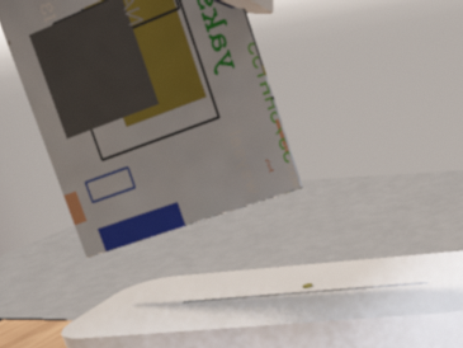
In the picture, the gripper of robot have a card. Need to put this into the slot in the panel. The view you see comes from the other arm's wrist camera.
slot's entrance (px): (301, 292)
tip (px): (190, 224)
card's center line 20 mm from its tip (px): (157, 129)
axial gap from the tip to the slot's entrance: 14.8 mm
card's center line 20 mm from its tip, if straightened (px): (161, 127)
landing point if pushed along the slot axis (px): (210, 291)

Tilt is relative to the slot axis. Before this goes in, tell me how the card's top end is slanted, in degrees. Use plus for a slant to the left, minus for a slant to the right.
+3°

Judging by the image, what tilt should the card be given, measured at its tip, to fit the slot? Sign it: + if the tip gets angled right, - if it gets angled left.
-3°

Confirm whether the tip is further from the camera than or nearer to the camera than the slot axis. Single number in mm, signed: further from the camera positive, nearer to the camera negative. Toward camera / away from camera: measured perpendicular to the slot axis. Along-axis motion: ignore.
16.9

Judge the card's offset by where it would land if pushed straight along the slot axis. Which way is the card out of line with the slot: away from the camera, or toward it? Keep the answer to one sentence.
It is out of line away from the camera.

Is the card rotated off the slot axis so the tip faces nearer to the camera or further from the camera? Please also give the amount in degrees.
15° nearer

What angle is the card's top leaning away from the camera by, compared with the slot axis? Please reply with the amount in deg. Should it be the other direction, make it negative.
15

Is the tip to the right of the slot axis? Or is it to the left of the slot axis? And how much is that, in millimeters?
17.8 mm left
